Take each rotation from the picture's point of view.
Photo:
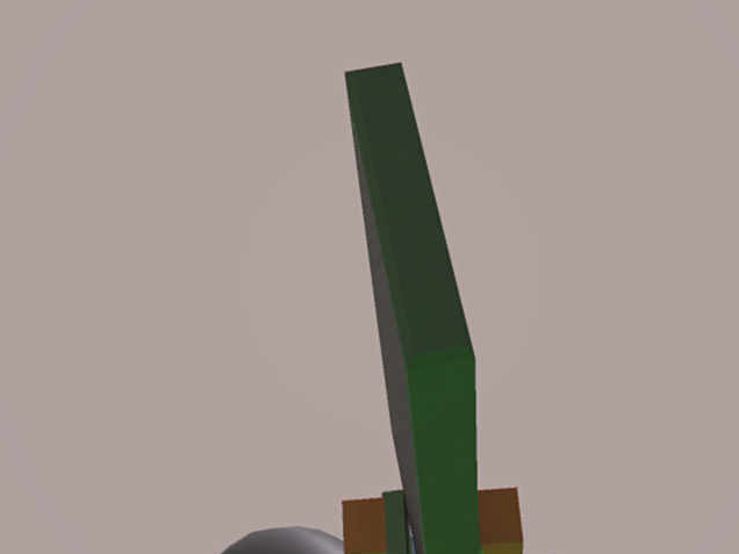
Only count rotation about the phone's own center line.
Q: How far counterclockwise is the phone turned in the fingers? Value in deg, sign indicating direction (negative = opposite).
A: 7
